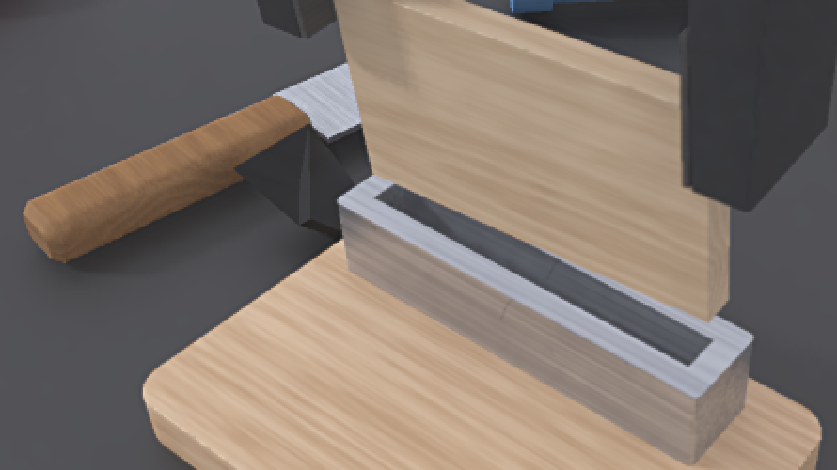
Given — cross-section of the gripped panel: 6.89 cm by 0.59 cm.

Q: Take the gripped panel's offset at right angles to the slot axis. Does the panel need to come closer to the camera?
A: No.
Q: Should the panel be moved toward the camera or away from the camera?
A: away from the camera
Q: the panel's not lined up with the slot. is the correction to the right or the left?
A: to the left
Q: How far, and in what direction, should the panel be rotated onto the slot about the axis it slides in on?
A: 2 degrees clockwise
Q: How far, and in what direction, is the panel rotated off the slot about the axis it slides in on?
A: 2 degrees counterclockwise
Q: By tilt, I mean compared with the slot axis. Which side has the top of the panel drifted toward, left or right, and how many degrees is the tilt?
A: Left, 4°
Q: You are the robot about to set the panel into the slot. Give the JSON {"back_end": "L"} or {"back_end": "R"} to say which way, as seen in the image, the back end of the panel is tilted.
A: {"back_end": "L"}
